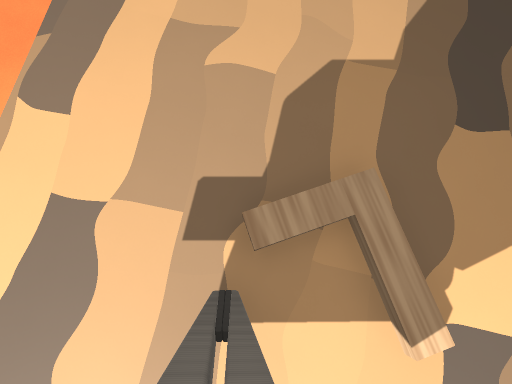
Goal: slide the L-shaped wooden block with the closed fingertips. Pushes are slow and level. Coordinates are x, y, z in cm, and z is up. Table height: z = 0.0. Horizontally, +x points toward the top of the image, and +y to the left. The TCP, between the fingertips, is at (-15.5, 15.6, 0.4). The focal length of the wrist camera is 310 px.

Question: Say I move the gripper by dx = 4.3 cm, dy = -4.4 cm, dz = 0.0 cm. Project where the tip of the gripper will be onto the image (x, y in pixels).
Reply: (324, 194)

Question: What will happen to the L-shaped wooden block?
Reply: It slides, and turns clockwise by about 30° (seen from above).

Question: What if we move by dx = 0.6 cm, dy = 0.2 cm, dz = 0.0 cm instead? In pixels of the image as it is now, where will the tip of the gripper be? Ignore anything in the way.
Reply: (220, 279)
